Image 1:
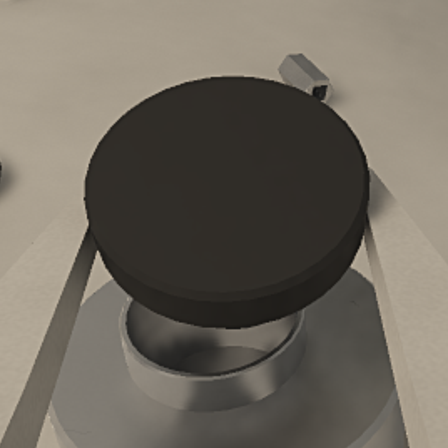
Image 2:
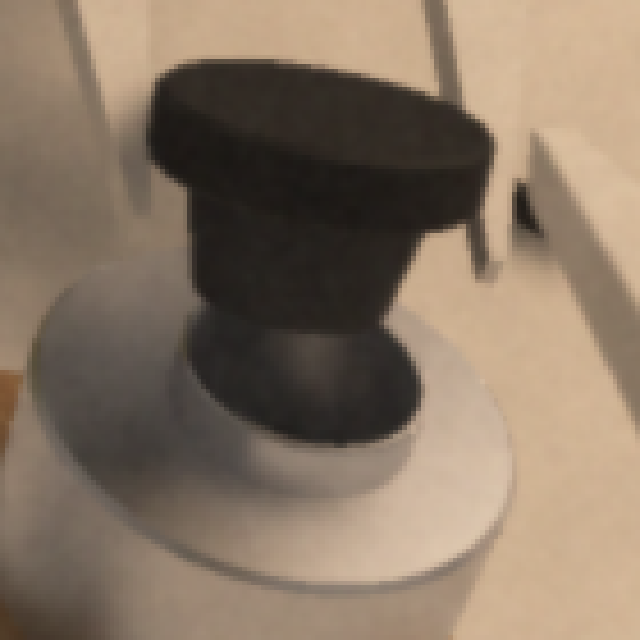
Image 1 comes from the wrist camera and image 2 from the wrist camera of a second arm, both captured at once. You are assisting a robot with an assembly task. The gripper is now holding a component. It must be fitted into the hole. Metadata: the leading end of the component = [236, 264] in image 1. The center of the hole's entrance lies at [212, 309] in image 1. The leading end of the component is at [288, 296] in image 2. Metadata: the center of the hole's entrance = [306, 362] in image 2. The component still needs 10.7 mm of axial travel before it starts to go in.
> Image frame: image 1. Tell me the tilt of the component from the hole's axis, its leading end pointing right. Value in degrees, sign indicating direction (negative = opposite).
0
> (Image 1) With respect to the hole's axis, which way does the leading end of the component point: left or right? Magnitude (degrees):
0°
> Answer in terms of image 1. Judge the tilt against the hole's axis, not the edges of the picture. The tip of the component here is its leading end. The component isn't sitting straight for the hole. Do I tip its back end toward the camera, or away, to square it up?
Away
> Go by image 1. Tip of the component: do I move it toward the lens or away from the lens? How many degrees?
Toward the lens, 19°
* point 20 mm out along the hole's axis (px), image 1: [199, 225]
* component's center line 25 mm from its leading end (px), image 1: [227, 180]
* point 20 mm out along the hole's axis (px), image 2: [347, 250]
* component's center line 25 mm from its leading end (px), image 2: [323, 118]
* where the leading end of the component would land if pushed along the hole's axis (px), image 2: [267, 356]
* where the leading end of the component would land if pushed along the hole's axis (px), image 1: [241, 308]
